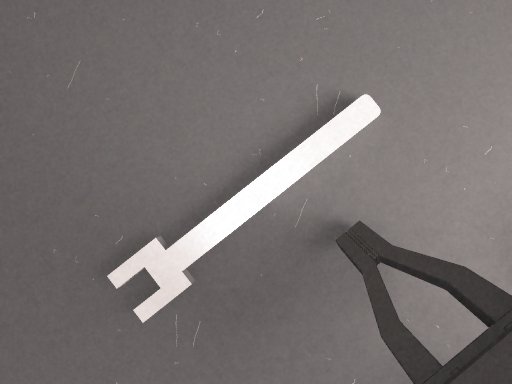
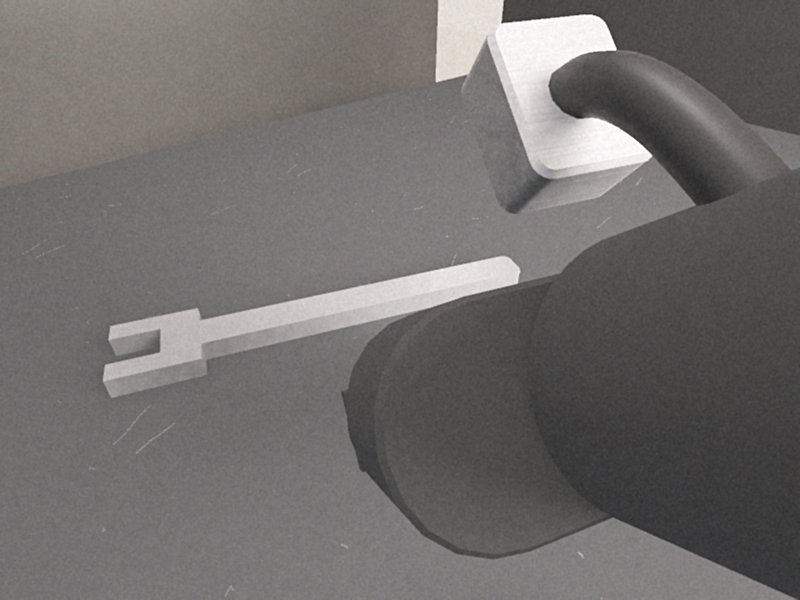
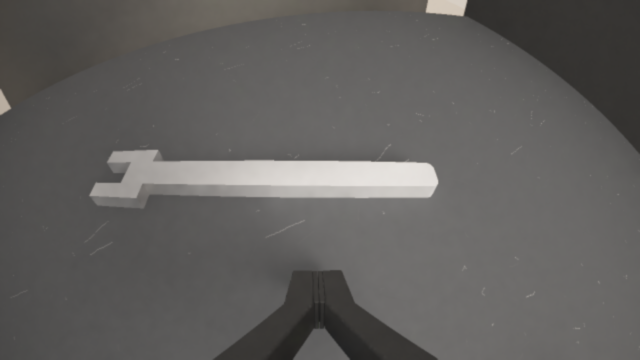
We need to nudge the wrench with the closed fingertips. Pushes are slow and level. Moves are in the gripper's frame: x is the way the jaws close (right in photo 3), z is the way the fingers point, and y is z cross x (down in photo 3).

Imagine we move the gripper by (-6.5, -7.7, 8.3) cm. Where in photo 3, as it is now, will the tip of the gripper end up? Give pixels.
(229, 131)

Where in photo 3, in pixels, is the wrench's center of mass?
(233, 178)

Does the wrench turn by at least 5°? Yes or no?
Yes

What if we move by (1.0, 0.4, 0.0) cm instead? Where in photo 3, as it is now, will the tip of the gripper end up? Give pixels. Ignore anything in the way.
(338, 289)
